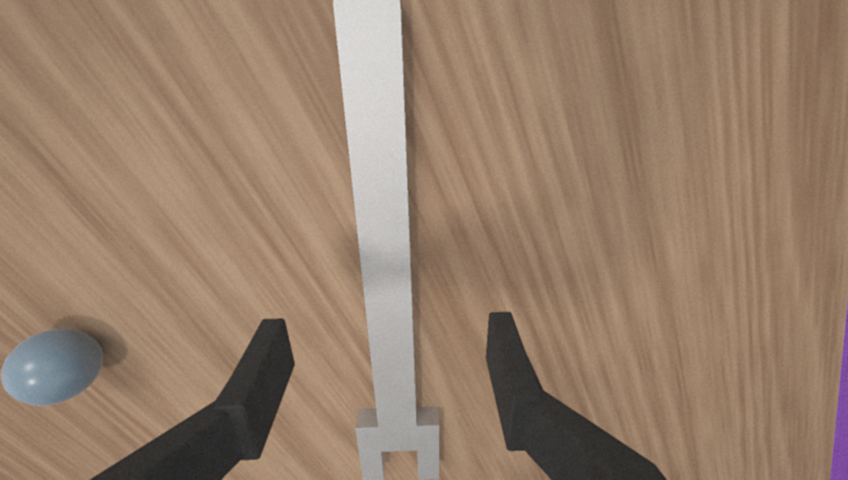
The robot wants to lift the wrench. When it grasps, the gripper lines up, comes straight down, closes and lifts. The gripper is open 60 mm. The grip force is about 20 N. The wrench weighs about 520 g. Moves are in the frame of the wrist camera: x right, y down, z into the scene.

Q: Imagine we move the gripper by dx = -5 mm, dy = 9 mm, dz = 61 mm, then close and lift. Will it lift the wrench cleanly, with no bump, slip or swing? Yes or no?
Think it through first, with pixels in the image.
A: Open fingertips: (326, 326) and (454, 322)
Their height above the table: 6 mm
Way in: clear.
The fingers overlap it by 6 mm from their tips.
Width at the pads: 19 mm
Once gripped, the pads press on it head-on.
Weight: about 520 g
Center of mass: (391, 324), 0 mm horizontally from the middle of where it's gripped
The pads can hold that.
Answer: Yes

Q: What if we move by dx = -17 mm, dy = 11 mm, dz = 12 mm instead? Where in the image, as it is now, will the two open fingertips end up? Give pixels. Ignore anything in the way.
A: (252, 363) and (430, 358)

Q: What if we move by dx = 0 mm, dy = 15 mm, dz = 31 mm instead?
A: (318, 360) and (473, 356)

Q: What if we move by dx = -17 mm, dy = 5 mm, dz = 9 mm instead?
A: (247, 349) and (429, 344)

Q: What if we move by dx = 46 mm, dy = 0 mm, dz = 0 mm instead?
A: (441, 342) and (636, 336)
